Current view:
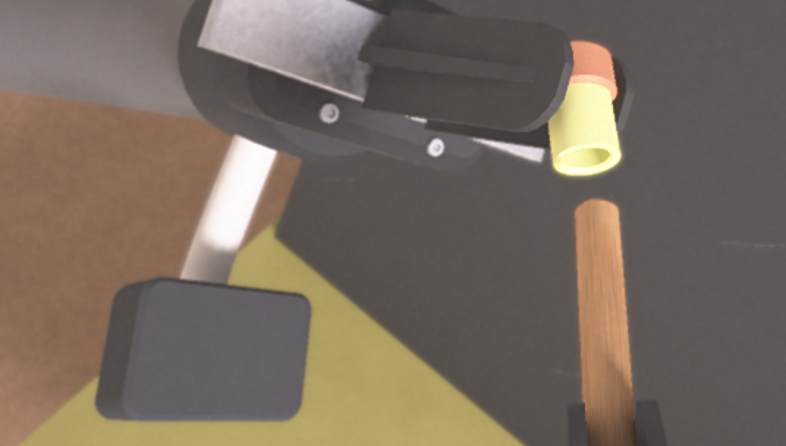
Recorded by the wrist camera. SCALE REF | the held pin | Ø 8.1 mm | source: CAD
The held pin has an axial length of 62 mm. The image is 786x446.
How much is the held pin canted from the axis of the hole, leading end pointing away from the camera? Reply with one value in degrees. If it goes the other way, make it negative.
9
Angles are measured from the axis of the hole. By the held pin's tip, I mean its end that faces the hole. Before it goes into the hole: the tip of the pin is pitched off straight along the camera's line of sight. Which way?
Away from the lens
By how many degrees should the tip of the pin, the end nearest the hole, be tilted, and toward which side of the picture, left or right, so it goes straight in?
4° to the left
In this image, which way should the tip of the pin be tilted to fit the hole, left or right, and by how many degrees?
Left, 4 degrees
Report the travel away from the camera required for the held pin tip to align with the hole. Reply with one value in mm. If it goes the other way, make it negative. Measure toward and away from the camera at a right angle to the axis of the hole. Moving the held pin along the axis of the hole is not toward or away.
8.0
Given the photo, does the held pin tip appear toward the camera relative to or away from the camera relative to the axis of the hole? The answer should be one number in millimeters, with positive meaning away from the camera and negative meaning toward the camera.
-8.0
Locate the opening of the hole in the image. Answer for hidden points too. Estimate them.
(586, 159)
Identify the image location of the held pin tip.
(596, 206)
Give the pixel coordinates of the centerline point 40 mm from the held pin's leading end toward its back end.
(609, 420)
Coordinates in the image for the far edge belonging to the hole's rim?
(588, 170)
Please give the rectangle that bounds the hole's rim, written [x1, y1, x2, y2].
[563, 148, 610, 170]
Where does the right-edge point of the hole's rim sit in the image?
(610, 156)
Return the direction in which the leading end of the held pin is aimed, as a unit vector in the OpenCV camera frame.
[-0.04, -0.80, 0.59]
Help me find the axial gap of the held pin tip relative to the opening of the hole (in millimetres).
13.8 mm
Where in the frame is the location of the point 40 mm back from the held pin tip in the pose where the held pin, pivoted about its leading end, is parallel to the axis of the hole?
(628, 428)
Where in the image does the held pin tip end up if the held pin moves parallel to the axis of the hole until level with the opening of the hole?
(586, 141)
